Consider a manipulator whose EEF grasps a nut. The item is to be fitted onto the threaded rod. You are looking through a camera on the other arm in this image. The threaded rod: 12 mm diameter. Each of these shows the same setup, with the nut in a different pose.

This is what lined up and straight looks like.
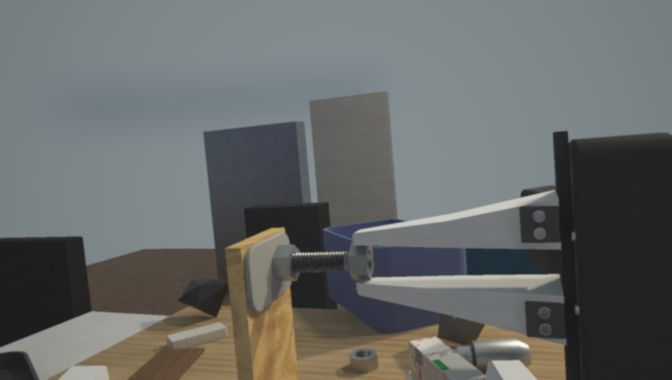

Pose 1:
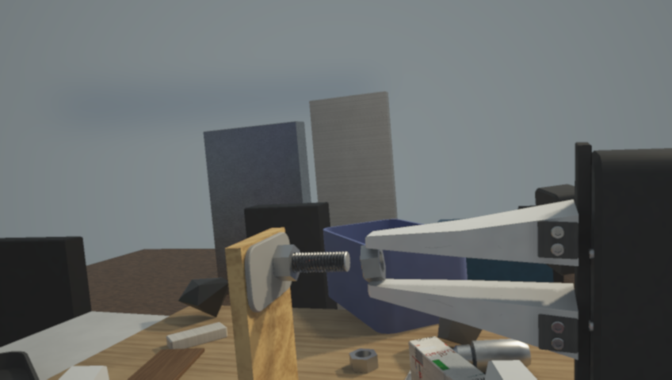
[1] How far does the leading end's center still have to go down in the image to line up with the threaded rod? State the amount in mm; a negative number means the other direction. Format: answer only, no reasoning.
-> -1.7
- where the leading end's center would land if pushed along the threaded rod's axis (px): (348, 264)

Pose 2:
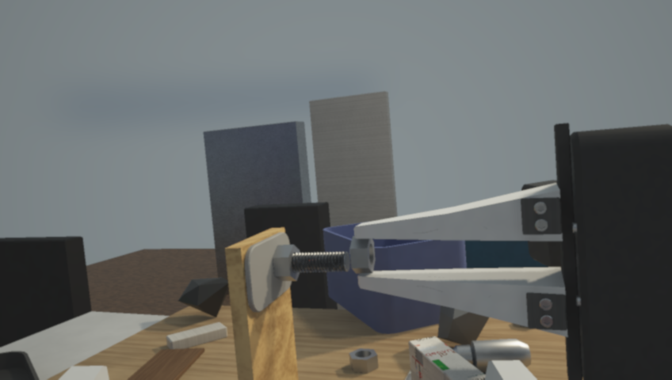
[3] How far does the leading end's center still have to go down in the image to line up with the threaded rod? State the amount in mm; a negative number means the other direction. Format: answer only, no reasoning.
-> 3.8
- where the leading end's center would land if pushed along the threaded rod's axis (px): (347, 255)

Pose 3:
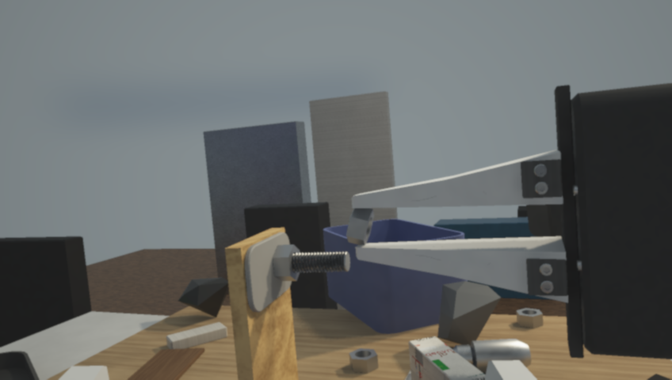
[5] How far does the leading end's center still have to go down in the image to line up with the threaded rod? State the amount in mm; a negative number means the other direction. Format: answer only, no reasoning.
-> 21.7
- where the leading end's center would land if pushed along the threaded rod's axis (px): (344, 223)
